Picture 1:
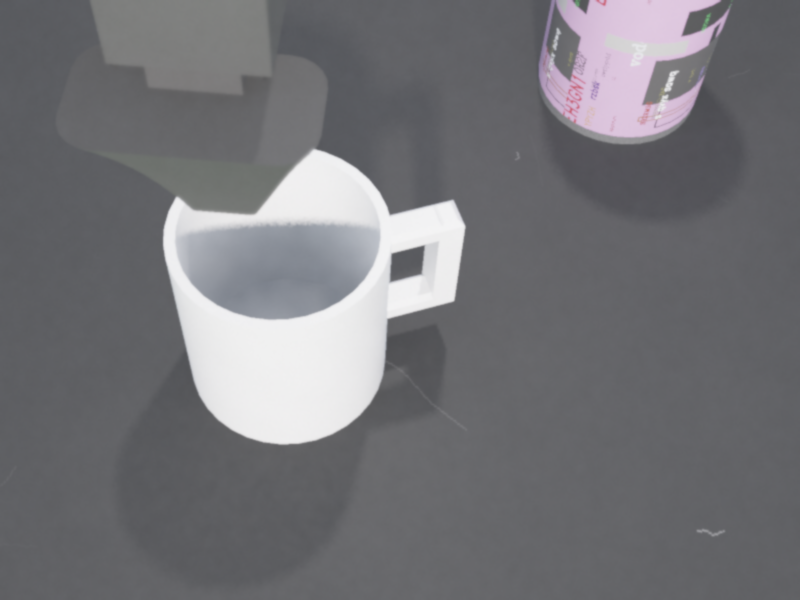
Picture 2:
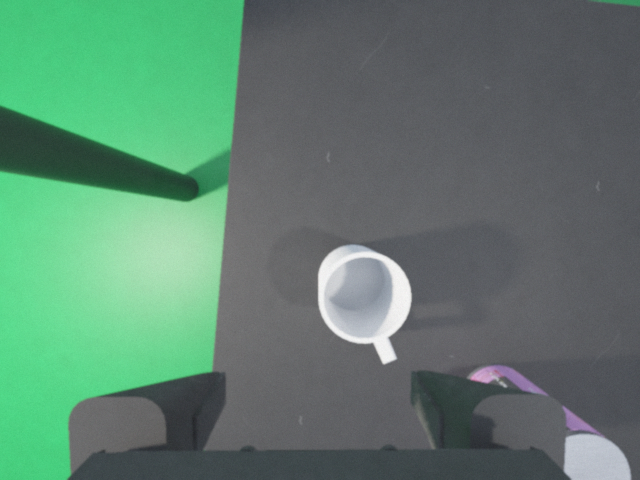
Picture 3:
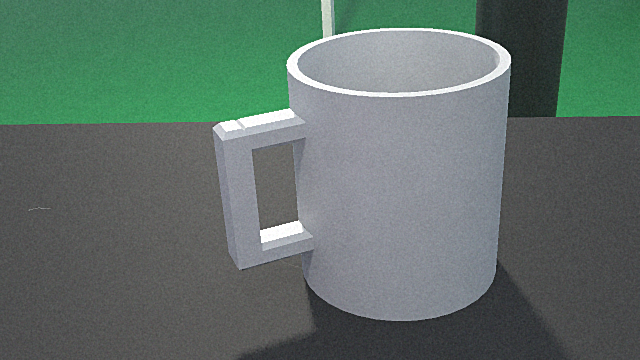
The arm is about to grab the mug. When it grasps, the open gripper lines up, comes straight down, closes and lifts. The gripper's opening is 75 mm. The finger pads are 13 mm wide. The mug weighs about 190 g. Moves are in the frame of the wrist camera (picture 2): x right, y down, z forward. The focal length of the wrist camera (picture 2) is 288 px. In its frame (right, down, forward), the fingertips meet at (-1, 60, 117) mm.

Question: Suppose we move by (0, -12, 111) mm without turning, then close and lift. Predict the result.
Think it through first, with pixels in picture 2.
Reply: Open fingertips: (272, 301) and (367, 300)
Their height above the table: 91 mm
Way in: clear.
Between the pads: nothing. They close 9 mm short of it.
Answer: The fingers miss it, and close on air.

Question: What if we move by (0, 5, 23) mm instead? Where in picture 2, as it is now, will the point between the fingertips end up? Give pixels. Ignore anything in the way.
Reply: (318, 372)

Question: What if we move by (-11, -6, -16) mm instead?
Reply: (286, 393)

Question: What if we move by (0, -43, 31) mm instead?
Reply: (318, 272)

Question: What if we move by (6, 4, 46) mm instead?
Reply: (329, 352)
